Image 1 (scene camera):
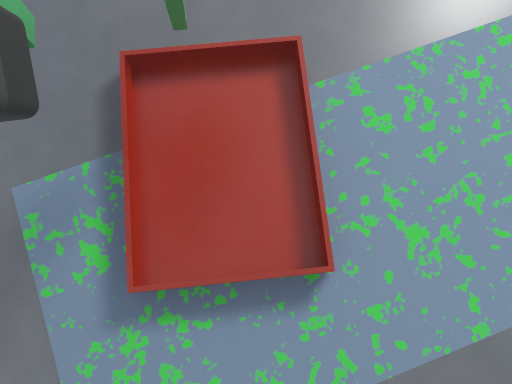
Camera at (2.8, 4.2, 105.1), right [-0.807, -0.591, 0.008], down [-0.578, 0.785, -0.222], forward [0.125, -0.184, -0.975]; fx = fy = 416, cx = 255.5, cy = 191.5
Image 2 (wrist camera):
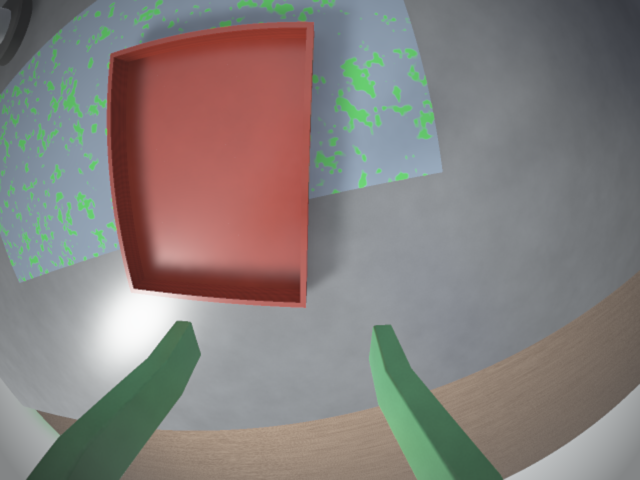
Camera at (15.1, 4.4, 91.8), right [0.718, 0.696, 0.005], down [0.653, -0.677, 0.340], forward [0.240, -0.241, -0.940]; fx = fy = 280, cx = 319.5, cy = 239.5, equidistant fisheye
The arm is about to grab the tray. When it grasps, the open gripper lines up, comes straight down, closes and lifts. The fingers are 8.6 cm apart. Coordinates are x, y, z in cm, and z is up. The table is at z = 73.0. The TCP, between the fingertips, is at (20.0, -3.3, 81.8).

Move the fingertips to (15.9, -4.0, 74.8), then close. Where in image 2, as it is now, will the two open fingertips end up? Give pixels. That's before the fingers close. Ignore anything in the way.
(183, 246) and (303, 245)

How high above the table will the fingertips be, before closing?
1.8 cm

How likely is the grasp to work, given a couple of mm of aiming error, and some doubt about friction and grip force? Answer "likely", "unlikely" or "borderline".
unlikely
